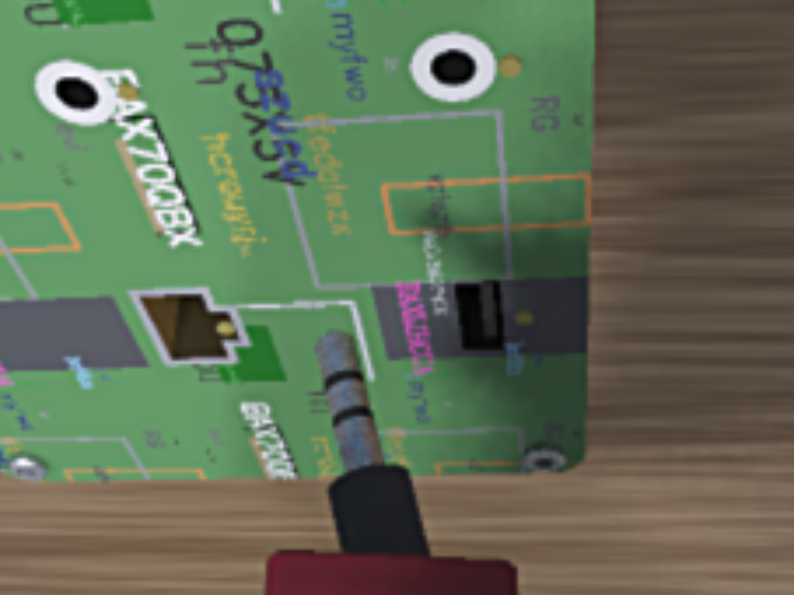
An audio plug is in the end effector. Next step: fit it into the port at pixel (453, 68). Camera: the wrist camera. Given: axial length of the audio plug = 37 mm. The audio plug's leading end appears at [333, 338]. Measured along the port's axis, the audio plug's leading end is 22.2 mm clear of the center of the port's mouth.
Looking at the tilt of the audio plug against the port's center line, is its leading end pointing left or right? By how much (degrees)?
16° left
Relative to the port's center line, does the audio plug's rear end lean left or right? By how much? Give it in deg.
16° right
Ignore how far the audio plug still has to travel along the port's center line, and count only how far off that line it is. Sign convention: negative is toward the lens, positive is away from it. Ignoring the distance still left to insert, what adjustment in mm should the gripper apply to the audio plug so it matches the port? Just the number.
-9
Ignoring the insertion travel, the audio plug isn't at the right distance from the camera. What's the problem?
It's too far from the camera.
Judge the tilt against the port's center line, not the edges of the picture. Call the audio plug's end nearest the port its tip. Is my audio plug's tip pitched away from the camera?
No.
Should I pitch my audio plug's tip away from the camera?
Yes.
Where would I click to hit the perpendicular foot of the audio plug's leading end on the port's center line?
[442, 280]
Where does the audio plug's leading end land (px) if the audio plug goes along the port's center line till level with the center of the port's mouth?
[351, 136]
